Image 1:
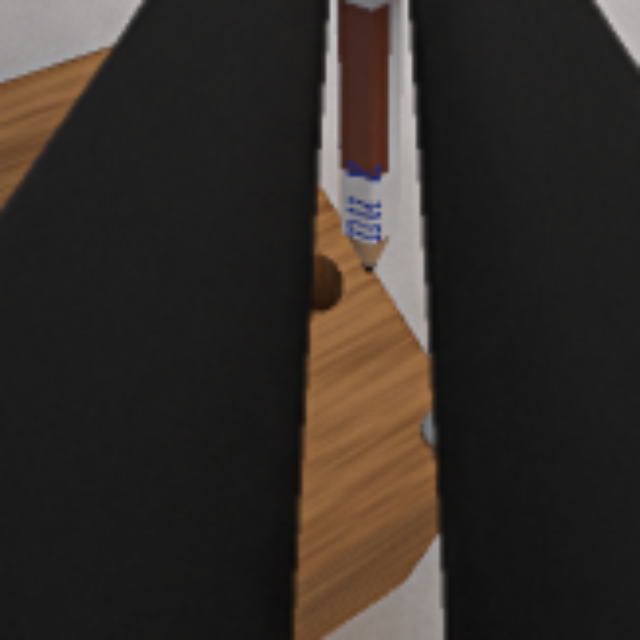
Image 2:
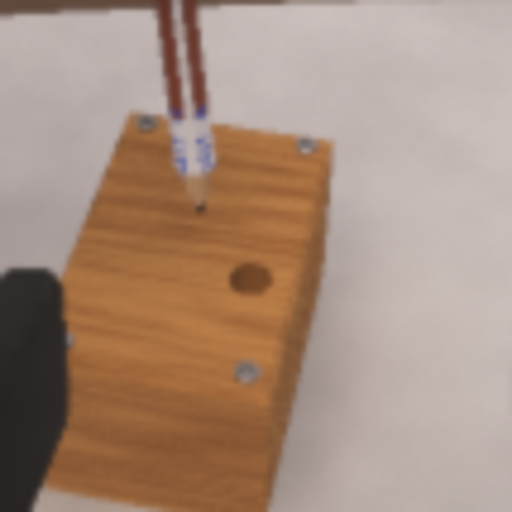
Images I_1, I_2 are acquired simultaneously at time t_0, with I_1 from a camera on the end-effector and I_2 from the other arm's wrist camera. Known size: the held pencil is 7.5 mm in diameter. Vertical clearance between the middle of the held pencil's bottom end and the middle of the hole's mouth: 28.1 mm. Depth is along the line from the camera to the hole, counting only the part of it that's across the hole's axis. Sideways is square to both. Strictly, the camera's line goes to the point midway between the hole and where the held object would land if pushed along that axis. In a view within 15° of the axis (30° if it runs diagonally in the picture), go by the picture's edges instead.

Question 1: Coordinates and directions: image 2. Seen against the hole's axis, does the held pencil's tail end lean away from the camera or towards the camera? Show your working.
If it were straight, the held pencil would be seen about 46° from end-on
It's seen about 61° from end-on
Its tail end leans 61 - 46 = 15° away from the camera, so its leading end points towards the camera
Answer: away

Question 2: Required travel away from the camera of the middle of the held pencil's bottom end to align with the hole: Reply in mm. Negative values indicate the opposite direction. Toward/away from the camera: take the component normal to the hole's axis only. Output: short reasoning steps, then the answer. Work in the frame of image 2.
Image 2: leading end at [201, 213], hole at [250, 279]
Image 1: leading end at [369, 271], hole at [312, 281]
Let g be the gap along the axis, d the offset away from image 2's camera, and s the offset to the right in image 2
s ≈ -9.6 mm
In image 2 it looks 11.7 mm out along the axis: 0.69 g + 0.72 d + 0.02 s = 11.7
In image 1 it looks 5.5 mm across the axis (right is positive): -0.91 d + 0.41 s = 5.5
Solving: g = 28.1 mm, d = -10.4 mm
Answer: 10.4

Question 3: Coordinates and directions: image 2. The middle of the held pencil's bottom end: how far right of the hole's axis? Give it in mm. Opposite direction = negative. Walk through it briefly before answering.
Leading end at [201, 213], hole at [250, 279]
Gap along the axis ≈ 28.1 mm
Pushed straight in, it lands at [201, 316]
Its miss has a component of 48.3 px left
Scale that way ≈ 5.03 px/mm
Offset = 48.3 / 5.03 = 9.6 mm
Answer: -9.6
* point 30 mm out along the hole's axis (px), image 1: [368, 156]
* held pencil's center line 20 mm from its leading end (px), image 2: [189, 114]
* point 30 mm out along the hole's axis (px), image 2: [254, 168]
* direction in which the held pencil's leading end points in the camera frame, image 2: [0.08, 0.87, 0.48]
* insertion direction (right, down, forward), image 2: [-0.04, 0.73, 0.68]
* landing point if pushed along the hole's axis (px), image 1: [313, 385]

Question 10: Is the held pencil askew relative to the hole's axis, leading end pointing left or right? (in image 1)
right

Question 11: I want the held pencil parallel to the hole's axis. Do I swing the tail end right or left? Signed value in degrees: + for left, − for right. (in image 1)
-16
